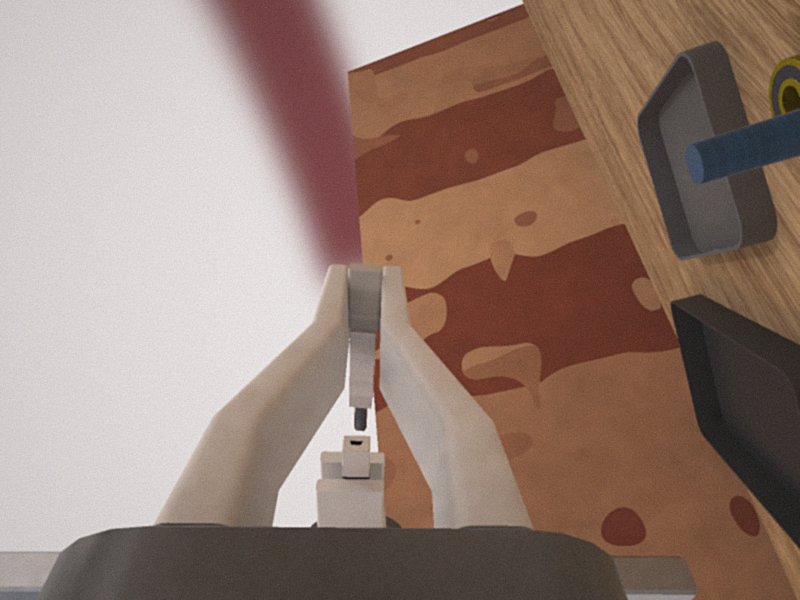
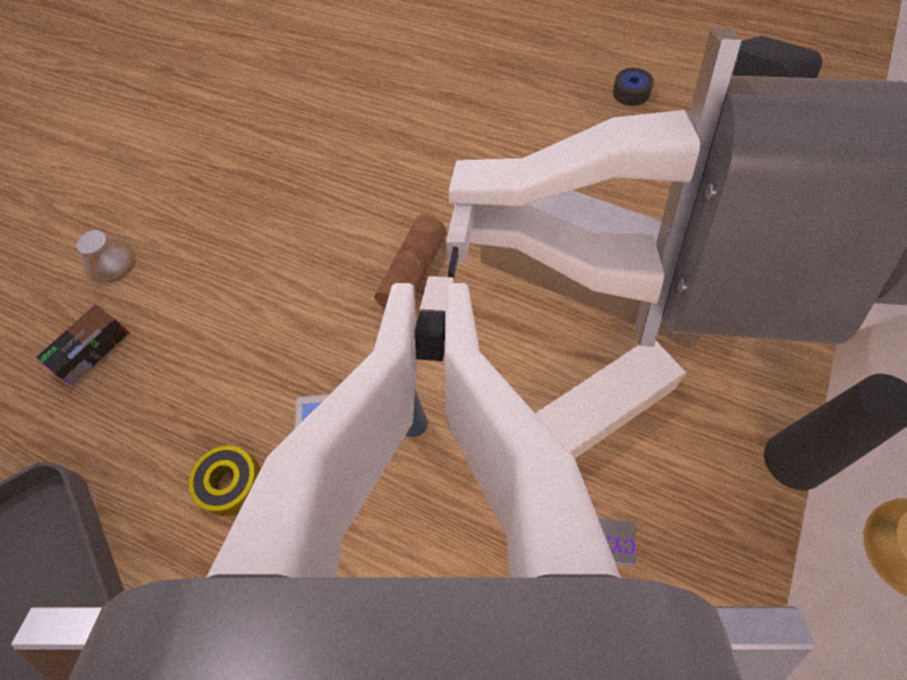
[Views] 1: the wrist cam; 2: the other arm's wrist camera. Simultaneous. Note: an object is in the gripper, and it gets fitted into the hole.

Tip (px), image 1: (360, 429)
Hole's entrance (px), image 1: (356, 442)
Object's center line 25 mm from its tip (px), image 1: (361, 376)
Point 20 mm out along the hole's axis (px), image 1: (355, 404)
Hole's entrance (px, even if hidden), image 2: (441, 291)
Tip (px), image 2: (450, 276)
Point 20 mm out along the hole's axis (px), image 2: (450, 252)
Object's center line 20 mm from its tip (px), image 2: (458, 242)
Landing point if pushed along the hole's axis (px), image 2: (446, 295)
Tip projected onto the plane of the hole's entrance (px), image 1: (360, 446)

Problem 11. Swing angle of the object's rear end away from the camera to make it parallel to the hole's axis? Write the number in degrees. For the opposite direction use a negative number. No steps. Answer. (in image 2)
-1

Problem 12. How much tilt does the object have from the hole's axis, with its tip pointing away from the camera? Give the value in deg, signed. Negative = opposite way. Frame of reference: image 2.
-1
